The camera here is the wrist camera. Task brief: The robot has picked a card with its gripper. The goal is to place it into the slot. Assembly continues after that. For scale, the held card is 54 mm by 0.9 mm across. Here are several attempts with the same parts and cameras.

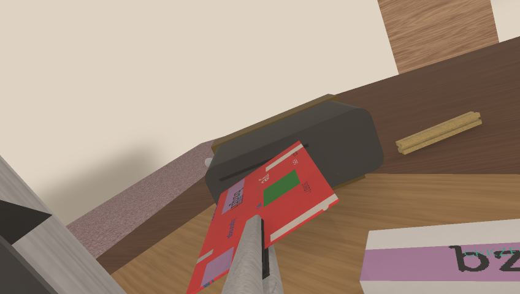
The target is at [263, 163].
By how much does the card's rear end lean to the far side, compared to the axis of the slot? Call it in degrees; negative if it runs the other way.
-1

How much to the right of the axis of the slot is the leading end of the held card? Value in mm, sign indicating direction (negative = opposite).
-2.8

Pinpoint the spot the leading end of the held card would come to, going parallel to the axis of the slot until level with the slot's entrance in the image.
[259, 166]

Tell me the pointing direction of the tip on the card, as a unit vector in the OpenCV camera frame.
[0.00, -0.21, 0.98]

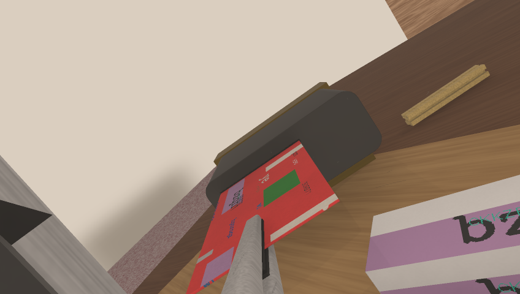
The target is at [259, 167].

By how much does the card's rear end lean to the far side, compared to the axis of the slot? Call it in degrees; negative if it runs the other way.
0

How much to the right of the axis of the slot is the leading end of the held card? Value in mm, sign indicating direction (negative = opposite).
0.0

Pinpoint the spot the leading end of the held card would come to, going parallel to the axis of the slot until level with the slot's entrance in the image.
[259, 167]

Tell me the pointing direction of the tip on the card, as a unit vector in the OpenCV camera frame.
[0.00, -0.21, 0.98]

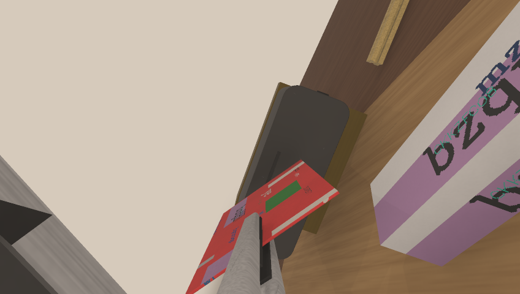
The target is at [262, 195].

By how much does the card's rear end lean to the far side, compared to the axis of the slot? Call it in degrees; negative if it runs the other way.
-7

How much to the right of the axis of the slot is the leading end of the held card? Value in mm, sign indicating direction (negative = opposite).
-0.3

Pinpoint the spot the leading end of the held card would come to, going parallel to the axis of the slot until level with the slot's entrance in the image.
[262, 185]

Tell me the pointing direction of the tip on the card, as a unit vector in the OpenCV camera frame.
[0.01, -0.06, 1.00]

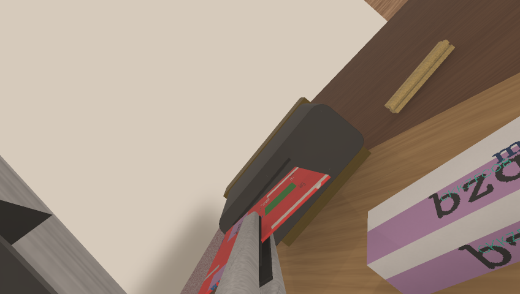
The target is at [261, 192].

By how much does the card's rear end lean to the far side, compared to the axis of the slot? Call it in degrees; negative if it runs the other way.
-11

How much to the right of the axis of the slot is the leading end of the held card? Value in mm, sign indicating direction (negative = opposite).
0.1

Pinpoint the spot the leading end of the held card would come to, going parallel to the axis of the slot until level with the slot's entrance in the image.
[261, 192]

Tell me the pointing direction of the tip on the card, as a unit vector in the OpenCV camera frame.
[0.00, 0.04, 1.00]

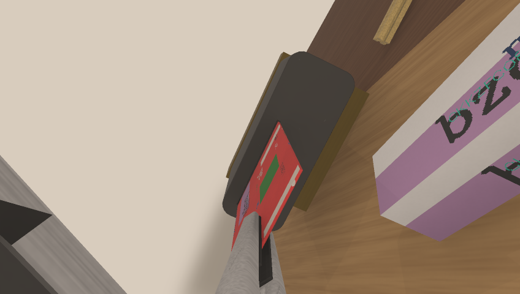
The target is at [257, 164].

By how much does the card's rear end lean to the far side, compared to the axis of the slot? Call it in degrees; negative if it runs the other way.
0

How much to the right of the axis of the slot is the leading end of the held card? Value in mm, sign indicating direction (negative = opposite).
0.1

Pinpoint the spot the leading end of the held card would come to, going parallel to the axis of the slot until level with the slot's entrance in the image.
[258, 164]

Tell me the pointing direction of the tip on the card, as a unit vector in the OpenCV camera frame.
[-0.01, -0.23, 0.97]

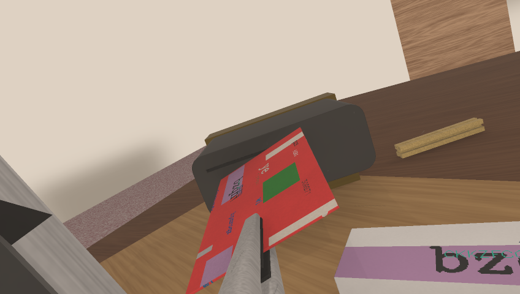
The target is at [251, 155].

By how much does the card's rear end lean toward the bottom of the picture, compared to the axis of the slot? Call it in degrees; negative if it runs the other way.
6

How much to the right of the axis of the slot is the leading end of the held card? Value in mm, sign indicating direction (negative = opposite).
4.4

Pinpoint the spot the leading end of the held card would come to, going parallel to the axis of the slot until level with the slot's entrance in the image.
[259, 153]

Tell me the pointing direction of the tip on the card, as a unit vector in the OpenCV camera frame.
[0.01, -0.31, 0.95]

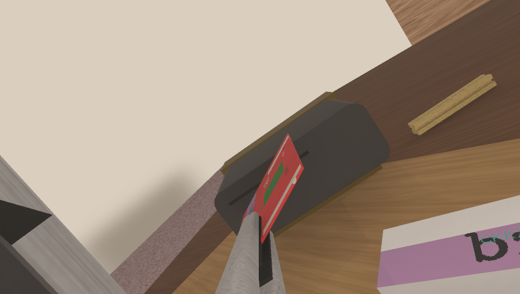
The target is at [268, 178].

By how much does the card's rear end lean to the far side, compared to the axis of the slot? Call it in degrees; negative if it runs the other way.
-3

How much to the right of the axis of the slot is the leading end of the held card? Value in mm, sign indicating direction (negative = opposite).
-1.4

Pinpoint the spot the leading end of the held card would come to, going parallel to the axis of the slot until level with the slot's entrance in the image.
[265, 175]

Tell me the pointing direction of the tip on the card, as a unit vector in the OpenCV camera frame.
[0.04, -0.15, 0.99]

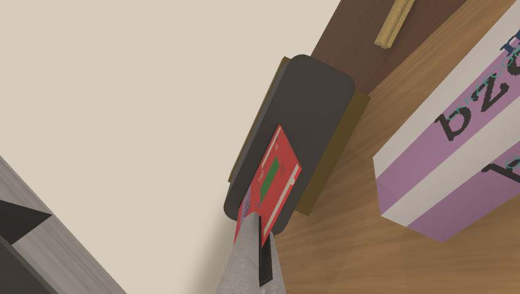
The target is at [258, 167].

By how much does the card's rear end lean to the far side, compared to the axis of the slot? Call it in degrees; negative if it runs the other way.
0

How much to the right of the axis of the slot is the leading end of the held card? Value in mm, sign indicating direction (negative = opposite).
0.2

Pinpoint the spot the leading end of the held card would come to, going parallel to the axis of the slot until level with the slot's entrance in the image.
[259, 167]

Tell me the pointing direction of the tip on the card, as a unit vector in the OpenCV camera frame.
[0.00, -0.21, 0.98]
